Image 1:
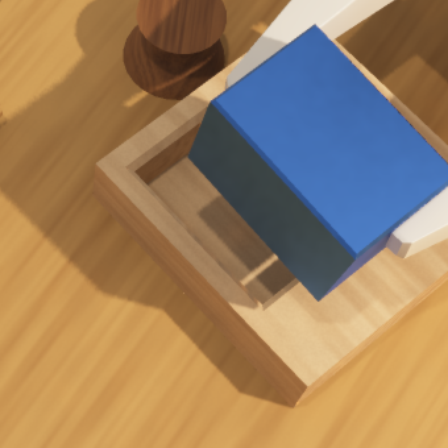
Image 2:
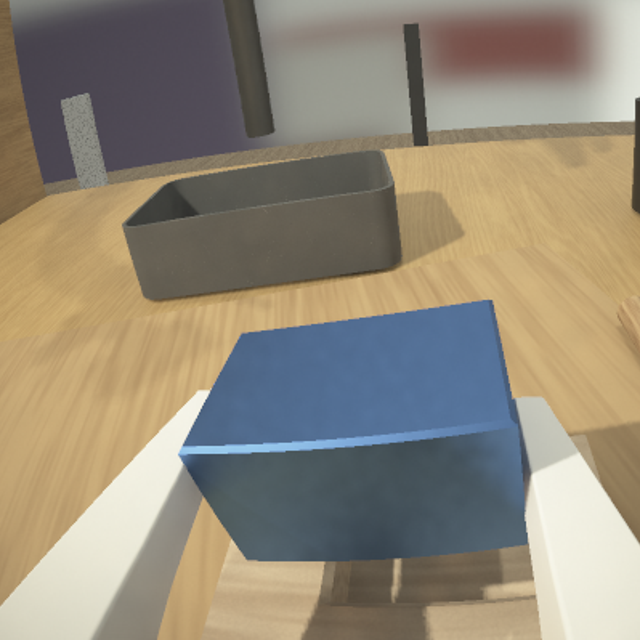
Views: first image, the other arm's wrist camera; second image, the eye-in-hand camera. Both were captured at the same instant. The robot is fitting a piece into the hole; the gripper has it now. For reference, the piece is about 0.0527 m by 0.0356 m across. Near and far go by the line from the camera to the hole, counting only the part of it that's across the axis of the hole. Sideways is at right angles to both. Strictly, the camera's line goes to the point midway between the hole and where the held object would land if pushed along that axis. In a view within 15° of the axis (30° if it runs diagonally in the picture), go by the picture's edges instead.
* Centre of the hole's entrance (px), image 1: (246, 196)
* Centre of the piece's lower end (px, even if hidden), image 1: (299, 192)
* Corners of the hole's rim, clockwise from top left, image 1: (134, 168), (230, 96), (360, 224), (263, 302)
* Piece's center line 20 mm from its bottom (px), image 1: (321, 158)
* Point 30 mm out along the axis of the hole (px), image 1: (266, 140)
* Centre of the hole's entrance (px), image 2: (456, 527)
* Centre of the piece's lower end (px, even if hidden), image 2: (387, 490)
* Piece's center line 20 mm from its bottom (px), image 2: (363, 420)
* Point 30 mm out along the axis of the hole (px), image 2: (449, 436)
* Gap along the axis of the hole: 17.8 mm
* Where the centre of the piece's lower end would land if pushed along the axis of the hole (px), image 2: (397, 538)
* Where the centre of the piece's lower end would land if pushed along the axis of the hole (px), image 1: (285, 223)
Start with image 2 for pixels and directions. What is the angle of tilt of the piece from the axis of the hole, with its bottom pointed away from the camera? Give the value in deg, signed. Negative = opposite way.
-1
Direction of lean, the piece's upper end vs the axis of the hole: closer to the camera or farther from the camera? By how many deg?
1° farther
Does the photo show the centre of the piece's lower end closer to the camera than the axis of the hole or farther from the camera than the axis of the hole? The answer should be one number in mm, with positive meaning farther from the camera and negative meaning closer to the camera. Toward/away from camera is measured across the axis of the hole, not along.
-1.1
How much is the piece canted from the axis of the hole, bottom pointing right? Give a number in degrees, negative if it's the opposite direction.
5
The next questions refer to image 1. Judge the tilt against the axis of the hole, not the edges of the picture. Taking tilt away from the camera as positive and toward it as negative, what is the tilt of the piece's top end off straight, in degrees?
-3°
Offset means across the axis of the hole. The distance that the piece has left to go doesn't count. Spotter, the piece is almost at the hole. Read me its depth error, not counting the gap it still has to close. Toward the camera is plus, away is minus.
+3.8 mm
